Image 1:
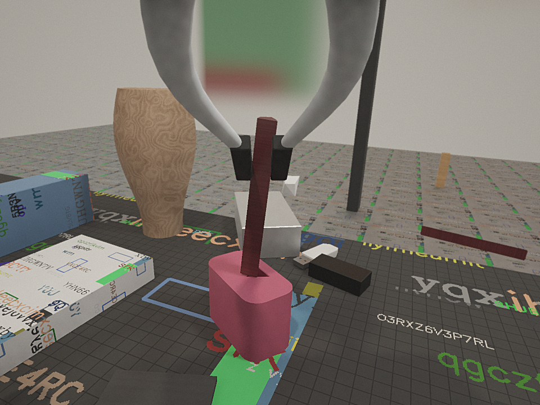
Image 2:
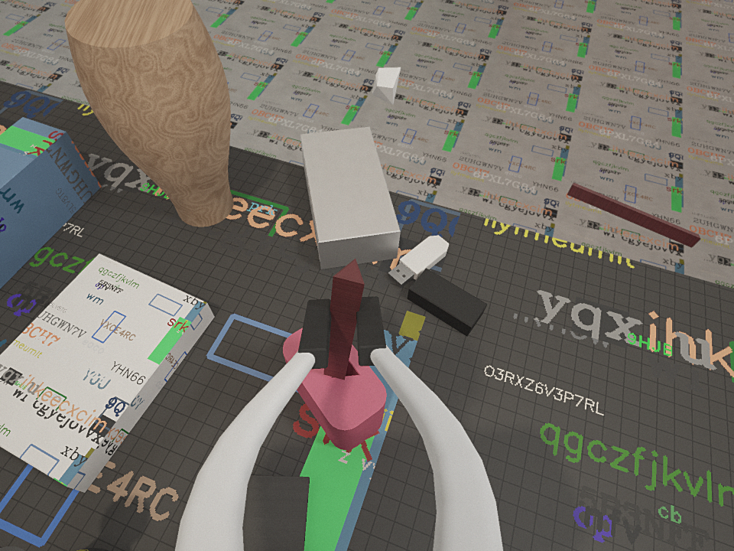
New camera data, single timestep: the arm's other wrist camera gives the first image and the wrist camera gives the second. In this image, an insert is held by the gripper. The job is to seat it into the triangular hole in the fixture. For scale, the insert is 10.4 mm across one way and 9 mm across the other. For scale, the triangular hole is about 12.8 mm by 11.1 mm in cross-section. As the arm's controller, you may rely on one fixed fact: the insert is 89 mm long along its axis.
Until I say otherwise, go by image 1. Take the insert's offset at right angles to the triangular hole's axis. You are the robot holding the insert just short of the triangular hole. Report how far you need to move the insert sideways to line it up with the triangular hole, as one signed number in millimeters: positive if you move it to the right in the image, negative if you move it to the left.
+5 mm
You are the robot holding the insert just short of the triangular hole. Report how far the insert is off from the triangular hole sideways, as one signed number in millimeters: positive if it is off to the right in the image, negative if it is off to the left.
-5 mm
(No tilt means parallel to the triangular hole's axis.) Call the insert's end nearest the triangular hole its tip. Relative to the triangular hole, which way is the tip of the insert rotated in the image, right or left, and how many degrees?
Left, 5 degrees
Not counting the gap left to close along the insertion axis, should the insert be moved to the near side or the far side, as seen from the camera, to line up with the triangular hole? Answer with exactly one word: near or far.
far
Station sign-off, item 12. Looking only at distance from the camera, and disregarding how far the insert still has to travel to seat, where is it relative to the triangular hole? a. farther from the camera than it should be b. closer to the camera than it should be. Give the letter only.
b
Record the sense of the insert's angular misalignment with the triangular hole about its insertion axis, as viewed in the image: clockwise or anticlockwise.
clockwise
